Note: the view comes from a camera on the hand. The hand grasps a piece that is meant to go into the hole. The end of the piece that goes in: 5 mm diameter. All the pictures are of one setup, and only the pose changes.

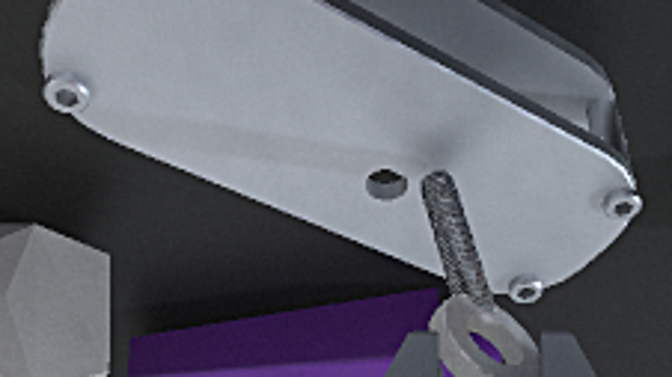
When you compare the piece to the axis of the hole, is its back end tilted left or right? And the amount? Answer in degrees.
right, 7.1°
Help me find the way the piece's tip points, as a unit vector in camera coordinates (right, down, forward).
[-0.22, -0.75, 0.63]

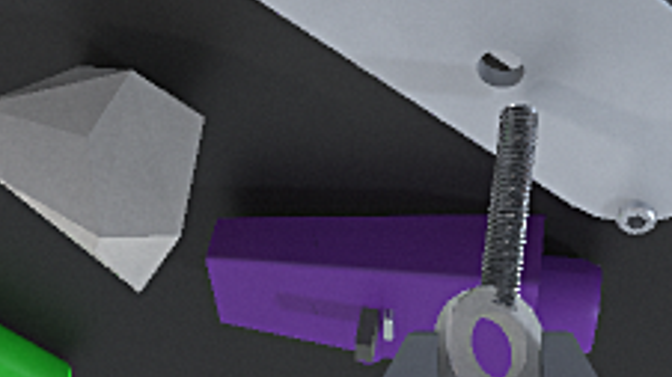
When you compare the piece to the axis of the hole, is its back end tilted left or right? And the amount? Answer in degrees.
left, 0.1°
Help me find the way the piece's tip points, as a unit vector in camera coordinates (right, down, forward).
[0.11, -0.96, 0.27]

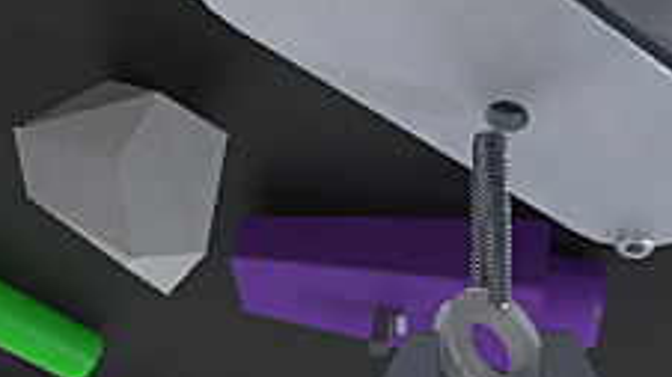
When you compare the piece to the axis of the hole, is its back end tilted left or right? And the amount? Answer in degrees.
right, 6.6°
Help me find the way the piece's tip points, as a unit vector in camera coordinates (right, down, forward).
[0.00, -0.89, 0.45]
